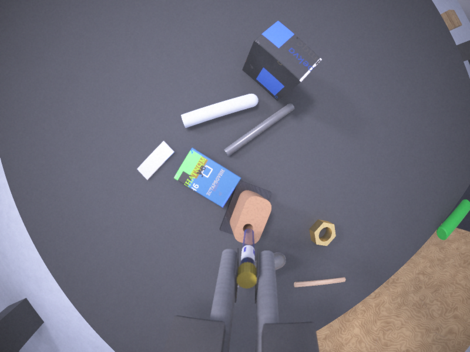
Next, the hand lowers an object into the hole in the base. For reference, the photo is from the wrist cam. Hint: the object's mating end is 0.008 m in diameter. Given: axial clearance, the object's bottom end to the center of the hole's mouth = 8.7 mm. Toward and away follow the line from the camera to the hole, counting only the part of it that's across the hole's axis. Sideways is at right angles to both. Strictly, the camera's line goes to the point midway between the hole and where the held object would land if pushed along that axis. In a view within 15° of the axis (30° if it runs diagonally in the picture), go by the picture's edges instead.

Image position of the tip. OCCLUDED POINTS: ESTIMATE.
x=249, y=232

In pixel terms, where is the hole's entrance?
x=248, y=228

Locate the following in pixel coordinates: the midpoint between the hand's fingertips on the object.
x=247, y=264

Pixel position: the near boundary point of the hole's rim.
x=245, y=224

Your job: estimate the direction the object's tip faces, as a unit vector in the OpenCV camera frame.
[0.08, -0.07, 0.99]

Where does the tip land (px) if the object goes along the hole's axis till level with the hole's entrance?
x=247, y=229

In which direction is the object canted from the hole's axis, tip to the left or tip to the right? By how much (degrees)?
right, 10°

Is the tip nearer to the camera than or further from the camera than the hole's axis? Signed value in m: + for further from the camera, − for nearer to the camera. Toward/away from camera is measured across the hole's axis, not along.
0.000

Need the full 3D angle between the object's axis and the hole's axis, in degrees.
11°
